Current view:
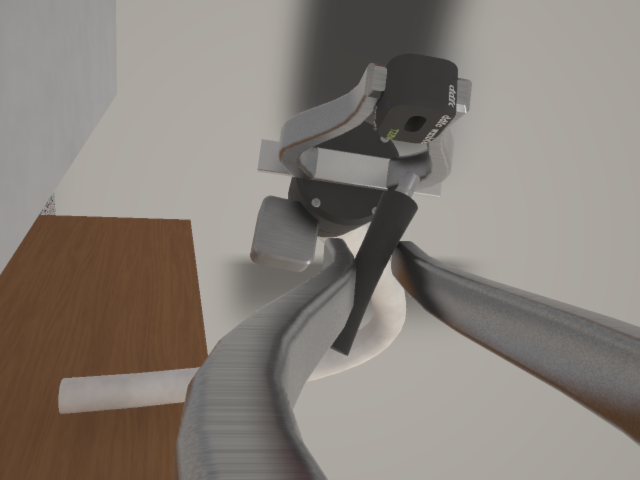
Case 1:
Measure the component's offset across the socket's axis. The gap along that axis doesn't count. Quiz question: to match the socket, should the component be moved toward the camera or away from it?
Away from it
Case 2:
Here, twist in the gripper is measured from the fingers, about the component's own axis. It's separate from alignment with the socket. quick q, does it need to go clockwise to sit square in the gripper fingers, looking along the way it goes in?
yes
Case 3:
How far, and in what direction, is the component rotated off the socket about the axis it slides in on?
8 degrees counterclockwise
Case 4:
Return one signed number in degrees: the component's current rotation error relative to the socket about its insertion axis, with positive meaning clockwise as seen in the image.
-8
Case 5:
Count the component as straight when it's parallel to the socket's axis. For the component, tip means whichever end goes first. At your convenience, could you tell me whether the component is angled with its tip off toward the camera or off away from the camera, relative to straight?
Away
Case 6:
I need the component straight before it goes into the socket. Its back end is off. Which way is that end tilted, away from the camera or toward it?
Toward the camera.
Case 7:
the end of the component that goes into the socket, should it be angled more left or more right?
left
